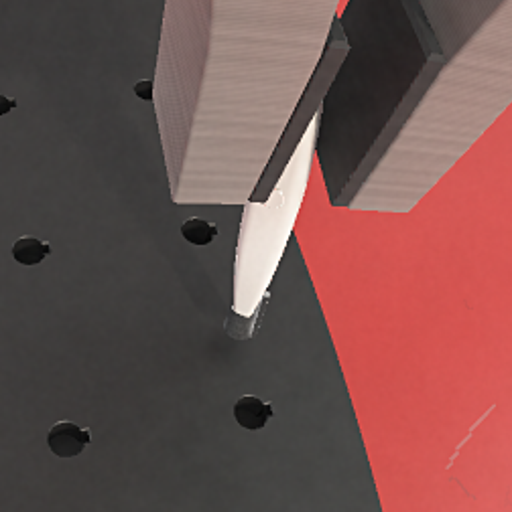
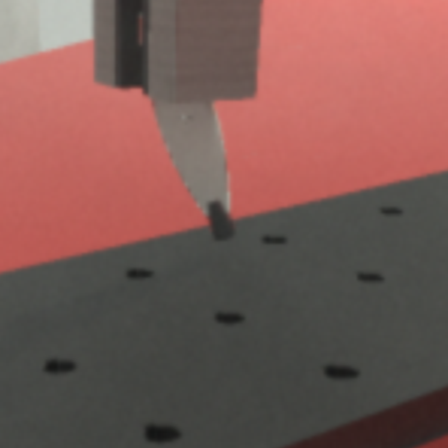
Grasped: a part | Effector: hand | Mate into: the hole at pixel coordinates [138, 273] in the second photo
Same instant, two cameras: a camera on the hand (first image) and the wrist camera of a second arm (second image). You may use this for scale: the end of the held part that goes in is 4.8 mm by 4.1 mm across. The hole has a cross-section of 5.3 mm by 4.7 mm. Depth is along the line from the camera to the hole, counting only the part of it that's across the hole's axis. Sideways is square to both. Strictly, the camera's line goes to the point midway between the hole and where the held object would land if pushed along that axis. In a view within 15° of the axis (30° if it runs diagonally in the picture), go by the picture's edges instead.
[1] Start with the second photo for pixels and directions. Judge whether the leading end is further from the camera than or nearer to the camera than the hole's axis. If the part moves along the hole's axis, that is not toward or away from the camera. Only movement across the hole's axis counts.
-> further

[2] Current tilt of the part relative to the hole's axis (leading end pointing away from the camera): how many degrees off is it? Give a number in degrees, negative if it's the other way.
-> 6

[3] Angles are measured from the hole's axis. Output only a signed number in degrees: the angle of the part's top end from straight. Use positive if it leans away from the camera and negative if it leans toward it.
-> -6

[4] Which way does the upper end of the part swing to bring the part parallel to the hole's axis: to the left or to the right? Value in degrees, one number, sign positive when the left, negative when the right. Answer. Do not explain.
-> -16

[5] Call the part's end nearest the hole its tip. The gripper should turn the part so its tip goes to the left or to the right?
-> So the tip goes to the left.

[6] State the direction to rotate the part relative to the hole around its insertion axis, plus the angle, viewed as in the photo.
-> counterclockwise, 36°

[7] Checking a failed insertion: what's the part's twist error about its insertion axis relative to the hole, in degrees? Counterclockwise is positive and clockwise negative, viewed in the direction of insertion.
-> -36°
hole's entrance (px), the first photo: (197, 230)
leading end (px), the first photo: (237, 329)
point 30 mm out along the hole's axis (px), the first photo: (242, 91)
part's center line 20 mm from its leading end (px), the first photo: (271, 211)
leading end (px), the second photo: (225, 235)
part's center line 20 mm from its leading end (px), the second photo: (191, 132)
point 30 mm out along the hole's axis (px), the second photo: (134, 96)
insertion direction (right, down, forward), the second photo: [0.01, 0.98, 0.22]
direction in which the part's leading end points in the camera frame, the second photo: [0.28, 0.90, 0.32]
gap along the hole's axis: 2.9 mm
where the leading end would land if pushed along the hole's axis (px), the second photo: (225, 251)
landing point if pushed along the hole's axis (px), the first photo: (232, 339)
